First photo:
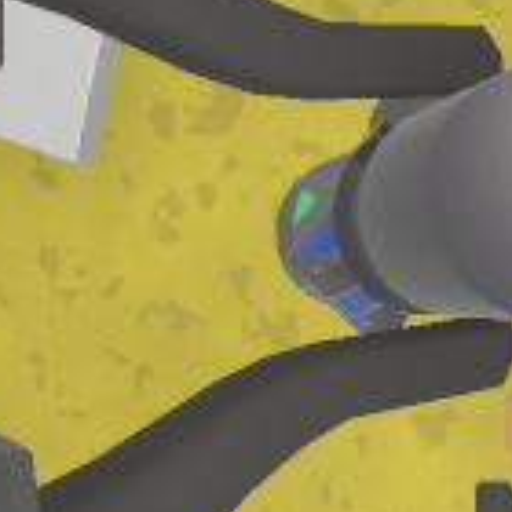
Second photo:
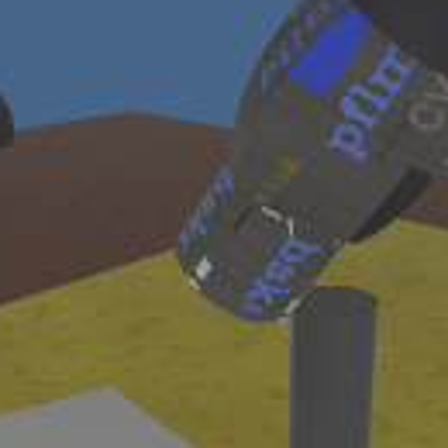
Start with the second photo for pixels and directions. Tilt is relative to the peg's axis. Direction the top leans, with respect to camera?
Toward the camera.

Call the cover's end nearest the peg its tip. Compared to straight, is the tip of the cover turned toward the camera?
No

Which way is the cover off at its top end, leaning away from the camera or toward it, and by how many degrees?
Toward the camera, 18.1°

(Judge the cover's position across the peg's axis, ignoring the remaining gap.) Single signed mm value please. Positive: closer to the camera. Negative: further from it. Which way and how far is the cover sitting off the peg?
4.9

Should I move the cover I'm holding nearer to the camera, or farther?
I should move it farther.

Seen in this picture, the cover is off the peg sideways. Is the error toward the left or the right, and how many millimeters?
Toward the left, 13.8 mm

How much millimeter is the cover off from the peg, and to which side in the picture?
13.8 mm to the left

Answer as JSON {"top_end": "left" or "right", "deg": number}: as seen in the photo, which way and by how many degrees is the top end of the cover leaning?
{"top_end": "right", "deg": 29.9}

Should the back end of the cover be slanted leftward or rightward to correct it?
It should be slanted leftward.
